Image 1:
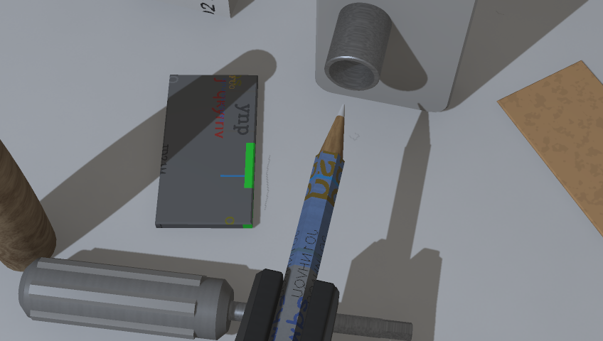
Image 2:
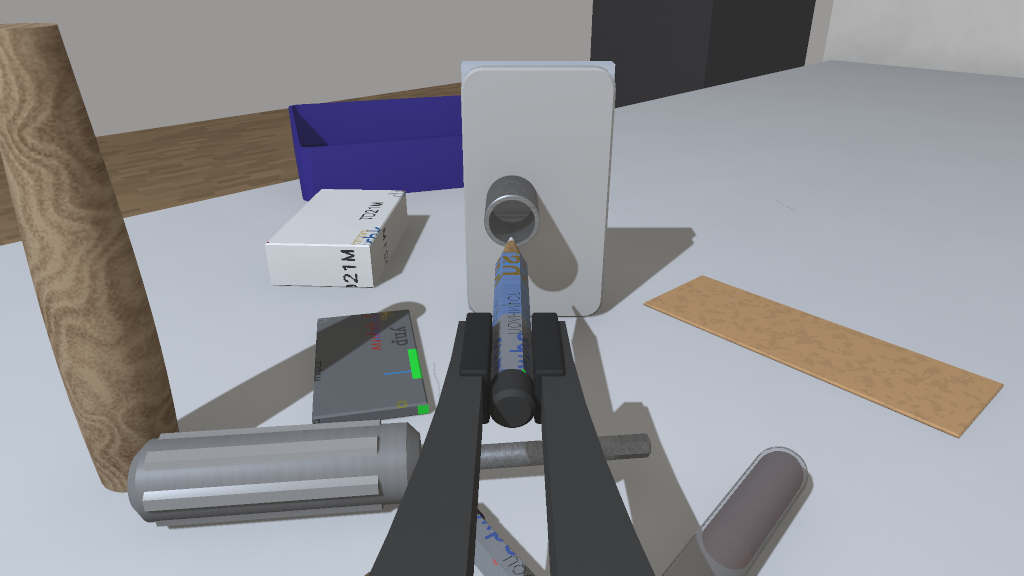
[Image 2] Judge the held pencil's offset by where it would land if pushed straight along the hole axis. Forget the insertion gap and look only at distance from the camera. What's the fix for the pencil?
Move it toward the camera.

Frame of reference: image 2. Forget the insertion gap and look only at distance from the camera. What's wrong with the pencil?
Too far from the camera.
